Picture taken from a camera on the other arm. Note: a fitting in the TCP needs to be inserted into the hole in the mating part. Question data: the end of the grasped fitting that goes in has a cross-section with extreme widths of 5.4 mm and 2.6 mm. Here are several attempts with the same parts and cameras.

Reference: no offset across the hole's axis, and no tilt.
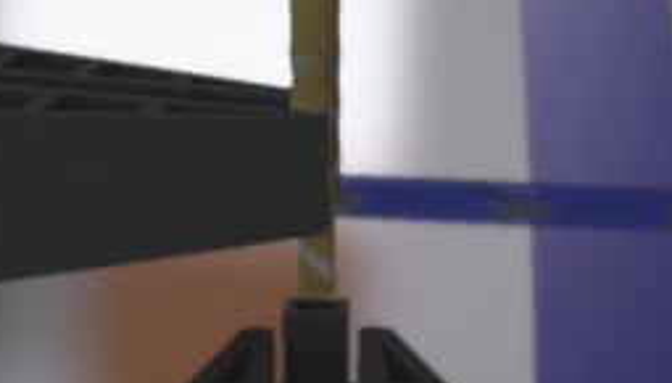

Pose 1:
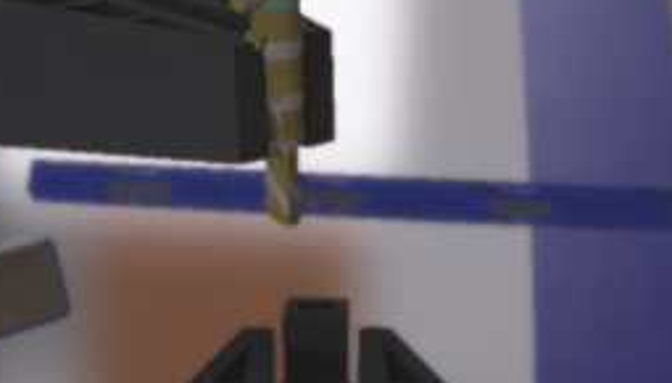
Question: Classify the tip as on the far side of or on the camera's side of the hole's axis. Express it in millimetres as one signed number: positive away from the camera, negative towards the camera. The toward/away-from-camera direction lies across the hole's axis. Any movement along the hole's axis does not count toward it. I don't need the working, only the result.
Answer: 0
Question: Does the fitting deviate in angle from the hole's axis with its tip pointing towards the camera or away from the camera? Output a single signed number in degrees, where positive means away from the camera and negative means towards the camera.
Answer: 11
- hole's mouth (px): (316, 305)

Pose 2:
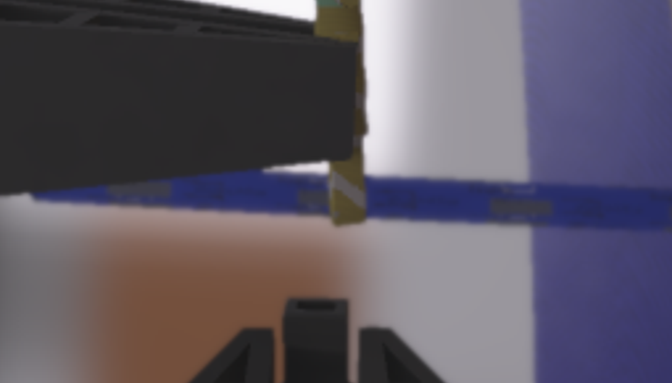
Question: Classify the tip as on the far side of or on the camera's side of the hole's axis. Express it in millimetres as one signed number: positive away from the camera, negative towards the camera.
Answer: 6
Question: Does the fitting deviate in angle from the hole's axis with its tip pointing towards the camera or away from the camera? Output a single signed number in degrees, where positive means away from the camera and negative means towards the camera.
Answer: 0
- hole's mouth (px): (316, 305)

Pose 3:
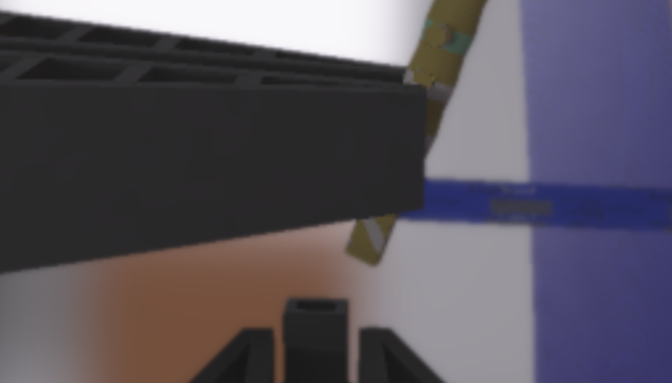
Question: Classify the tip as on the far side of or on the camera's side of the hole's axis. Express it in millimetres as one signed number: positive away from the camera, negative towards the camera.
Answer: -2
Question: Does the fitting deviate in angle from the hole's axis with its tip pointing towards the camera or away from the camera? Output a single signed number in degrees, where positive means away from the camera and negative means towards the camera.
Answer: 1
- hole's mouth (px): (316, 305)

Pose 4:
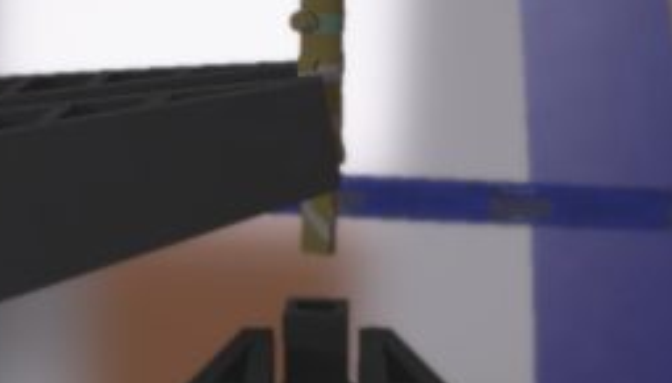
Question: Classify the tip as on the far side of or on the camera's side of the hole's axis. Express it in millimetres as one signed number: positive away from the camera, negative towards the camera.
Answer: 6
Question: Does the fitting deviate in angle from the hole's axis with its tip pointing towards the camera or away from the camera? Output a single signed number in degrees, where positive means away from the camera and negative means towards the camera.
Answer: -9
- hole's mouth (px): (316, 305)

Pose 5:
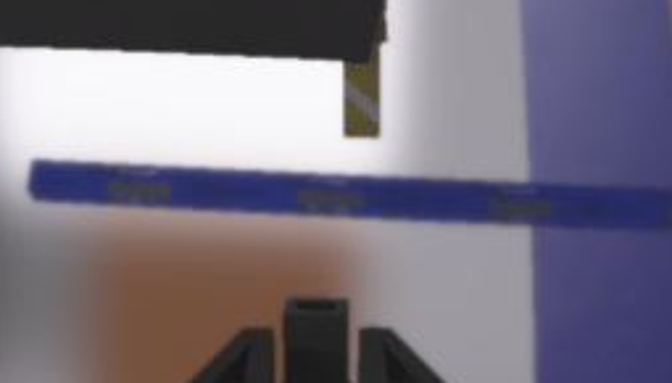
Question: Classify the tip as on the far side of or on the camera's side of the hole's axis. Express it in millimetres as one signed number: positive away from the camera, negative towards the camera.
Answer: 0
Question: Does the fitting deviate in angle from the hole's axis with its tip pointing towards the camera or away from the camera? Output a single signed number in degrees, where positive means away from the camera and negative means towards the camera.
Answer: 2
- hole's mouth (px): (316, 305)

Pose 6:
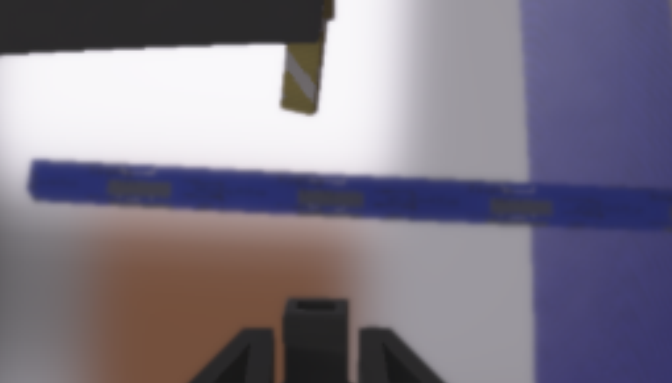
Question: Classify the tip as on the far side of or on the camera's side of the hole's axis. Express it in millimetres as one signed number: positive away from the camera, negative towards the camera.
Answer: -1
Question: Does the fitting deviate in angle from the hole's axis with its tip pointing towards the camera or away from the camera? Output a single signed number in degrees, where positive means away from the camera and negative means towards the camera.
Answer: 5
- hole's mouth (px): (316, 305)

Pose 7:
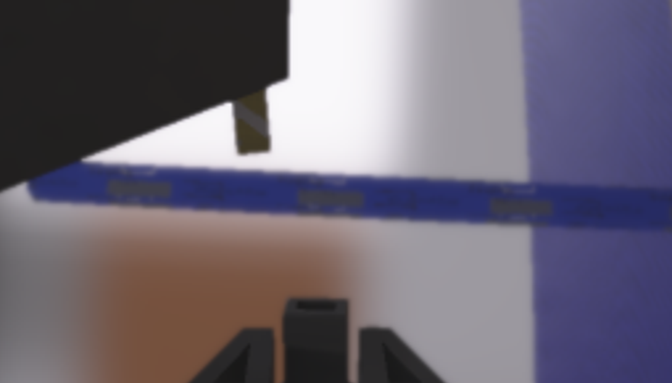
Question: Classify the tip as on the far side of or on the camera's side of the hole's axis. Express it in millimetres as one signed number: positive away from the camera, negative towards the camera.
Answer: 6
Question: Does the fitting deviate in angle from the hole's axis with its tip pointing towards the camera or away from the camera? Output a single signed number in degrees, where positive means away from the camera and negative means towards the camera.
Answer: 5
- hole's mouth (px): (316, 305)
